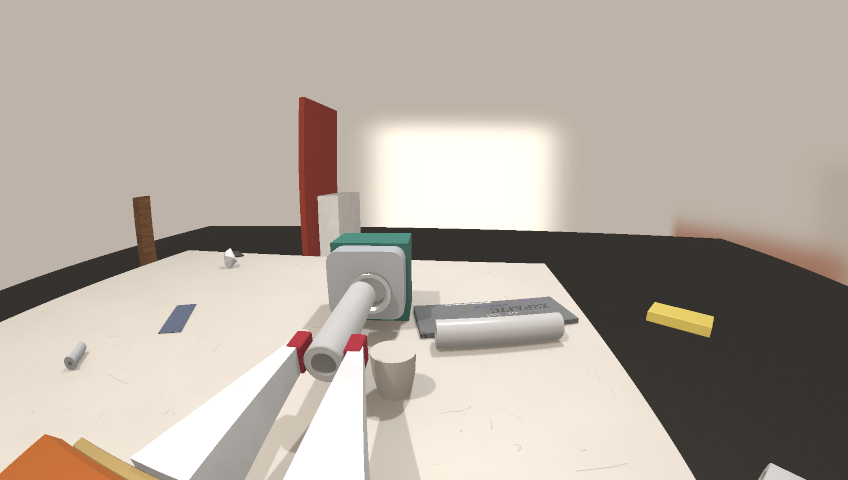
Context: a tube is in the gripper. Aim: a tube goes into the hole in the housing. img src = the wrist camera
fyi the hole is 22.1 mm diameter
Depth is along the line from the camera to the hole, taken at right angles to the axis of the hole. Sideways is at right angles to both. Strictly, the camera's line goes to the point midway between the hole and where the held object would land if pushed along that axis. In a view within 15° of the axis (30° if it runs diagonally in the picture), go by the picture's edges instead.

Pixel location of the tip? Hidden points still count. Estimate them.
x=361, y=295
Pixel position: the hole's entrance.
x=369, y=294
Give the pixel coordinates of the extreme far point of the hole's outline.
x=363, y=306
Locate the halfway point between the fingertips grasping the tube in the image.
x=332, y=345
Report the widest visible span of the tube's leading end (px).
29
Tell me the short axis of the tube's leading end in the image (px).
26
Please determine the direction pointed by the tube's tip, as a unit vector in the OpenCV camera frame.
[0.01, -0.21, 0.98]
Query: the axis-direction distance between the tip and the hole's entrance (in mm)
9
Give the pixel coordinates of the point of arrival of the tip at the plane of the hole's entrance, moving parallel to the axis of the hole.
x=363, y=290
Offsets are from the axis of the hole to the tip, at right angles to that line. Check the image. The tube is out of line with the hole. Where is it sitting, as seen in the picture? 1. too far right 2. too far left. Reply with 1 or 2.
2
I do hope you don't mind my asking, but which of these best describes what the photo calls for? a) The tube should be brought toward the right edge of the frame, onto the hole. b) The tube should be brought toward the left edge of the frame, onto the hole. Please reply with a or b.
a
